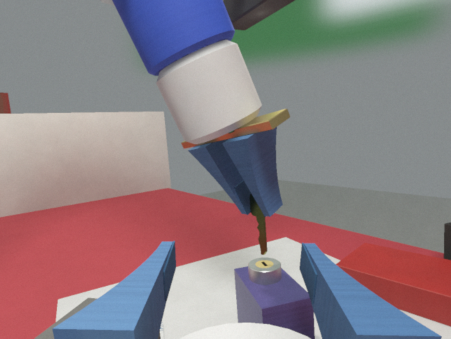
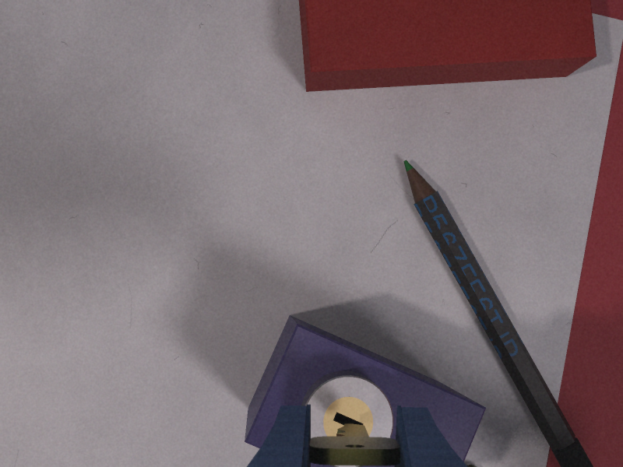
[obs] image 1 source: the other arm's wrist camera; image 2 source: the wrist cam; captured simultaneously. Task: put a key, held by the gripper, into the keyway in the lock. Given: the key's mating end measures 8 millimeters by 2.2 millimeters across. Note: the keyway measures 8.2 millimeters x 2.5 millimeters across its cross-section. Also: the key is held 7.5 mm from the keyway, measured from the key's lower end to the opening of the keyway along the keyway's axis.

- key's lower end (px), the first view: [263, 254]
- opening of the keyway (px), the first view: [264, 264]
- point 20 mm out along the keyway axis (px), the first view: [262, 239]
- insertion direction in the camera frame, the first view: [0.07, 0.99, 0.12]
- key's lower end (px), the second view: [349, 428]
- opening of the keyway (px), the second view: [348, 422]
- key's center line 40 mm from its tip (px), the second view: [354, 450]
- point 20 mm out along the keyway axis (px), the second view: [358, 437]
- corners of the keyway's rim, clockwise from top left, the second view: [336, 411], [363, 423], [360, 432], [333, 420]
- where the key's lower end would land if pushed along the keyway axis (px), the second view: [345, 422]
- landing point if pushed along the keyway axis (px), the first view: [263, 263]
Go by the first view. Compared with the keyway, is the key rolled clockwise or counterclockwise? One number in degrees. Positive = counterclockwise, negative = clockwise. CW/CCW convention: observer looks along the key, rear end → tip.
+23
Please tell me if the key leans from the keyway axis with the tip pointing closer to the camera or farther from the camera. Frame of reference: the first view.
closer
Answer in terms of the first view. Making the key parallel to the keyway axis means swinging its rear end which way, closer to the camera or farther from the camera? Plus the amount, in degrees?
closer, 7°
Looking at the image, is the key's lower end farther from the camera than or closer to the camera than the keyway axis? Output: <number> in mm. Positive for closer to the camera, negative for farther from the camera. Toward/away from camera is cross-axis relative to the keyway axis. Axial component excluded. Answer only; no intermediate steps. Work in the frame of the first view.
0
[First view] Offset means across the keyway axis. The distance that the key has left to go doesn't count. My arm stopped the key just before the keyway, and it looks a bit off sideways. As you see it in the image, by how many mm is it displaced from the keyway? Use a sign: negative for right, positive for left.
+1 mm
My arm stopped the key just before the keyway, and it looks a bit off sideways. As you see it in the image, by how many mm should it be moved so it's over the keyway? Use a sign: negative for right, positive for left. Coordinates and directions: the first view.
-1 mm
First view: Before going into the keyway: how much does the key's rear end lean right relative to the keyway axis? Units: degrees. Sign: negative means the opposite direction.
-1
